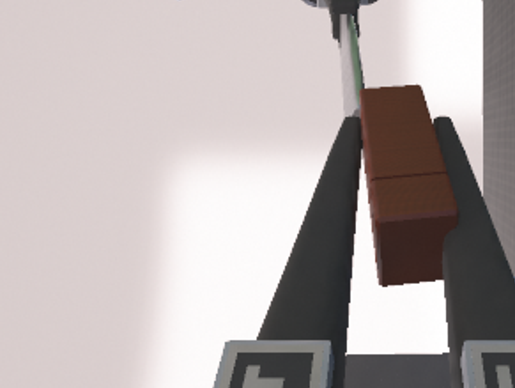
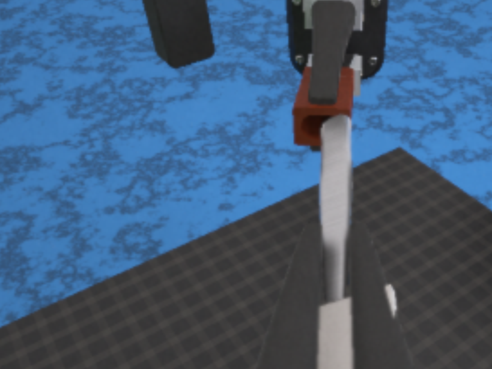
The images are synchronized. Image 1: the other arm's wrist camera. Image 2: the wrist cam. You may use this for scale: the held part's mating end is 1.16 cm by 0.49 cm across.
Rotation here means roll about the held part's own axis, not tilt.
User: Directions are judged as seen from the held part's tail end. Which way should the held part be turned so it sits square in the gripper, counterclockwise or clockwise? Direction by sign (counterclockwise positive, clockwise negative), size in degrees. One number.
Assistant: -24.4

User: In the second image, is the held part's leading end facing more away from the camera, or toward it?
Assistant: Away

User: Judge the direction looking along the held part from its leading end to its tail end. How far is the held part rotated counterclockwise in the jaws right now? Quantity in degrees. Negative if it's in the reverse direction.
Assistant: -24.4

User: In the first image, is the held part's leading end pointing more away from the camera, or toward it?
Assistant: Toward
